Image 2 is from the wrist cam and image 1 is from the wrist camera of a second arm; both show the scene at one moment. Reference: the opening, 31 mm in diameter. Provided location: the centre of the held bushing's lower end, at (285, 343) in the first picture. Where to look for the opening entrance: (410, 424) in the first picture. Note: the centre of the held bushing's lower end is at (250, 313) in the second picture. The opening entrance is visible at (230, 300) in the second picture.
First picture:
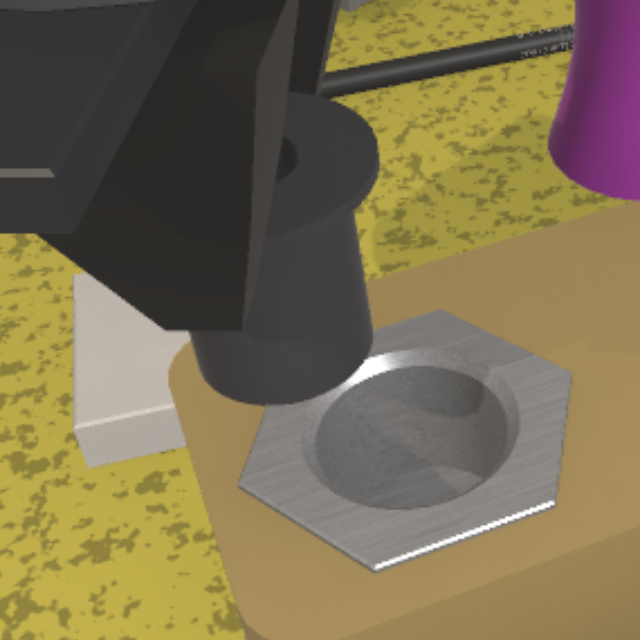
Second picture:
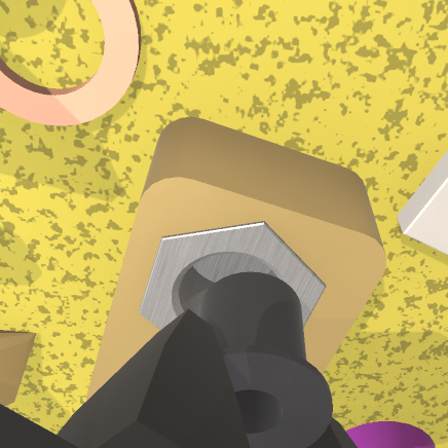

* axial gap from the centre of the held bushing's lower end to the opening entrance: 23.8 mm
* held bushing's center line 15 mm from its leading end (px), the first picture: (268, 262)
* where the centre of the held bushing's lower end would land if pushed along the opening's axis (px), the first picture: (310, 455)
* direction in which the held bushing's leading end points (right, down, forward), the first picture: [0.05, 0.78, 0.63]
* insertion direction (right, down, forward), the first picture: [0.05, 0.78, 0.63]
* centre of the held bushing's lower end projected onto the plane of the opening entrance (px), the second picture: (251, 258)
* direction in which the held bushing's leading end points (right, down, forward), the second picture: [0.00, -0.63, 0.78]
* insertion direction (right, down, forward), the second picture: [0.00, -0.63, 0.78]

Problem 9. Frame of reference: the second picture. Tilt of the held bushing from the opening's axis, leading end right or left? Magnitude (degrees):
0°
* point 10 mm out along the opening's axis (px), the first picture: (404, 379)

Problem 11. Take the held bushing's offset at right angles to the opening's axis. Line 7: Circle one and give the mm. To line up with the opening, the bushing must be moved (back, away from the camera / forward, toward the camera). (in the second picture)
Back, away from the camera, 15.5 mm

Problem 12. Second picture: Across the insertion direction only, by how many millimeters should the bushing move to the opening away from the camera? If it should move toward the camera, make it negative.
+15.5 mm

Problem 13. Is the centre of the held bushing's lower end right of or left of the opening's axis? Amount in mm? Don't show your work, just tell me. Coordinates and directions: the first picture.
left, 16.2 mm

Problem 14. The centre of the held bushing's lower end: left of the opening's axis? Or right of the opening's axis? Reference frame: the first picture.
left
